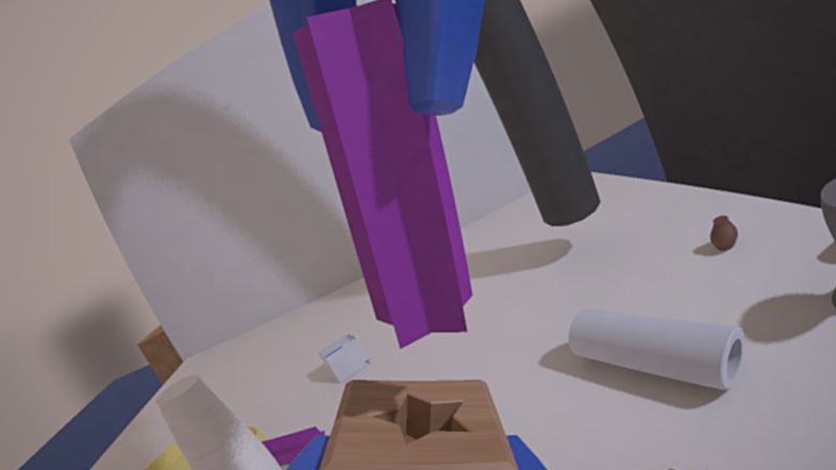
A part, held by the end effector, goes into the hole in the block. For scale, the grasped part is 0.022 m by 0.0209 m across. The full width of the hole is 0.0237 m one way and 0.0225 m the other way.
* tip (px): x=427, y=316
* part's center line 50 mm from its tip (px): x=367, y=78
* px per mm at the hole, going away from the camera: 2.1
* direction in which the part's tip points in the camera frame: [0.26, 0.92, 0.29]
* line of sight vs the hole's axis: 59 degrees
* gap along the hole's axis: 0.0257 m
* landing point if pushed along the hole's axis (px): x=423, y=420
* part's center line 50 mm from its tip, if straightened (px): x=425, y=77
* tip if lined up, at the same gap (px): x=427, y=313

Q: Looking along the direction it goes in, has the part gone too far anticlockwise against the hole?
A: No

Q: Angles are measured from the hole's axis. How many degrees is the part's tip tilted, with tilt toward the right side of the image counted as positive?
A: 12°

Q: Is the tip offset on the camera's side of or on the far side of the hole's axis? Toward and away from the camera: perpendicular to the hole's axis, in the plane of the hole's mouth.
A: camera's side

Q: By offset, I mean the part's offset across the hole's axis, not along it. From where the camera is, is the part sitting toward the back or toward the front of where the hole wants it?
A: front

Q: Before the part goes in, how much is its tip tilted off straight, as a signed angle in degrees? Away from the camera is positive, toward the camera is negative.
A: +15°
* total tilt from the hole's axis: 19 degrees
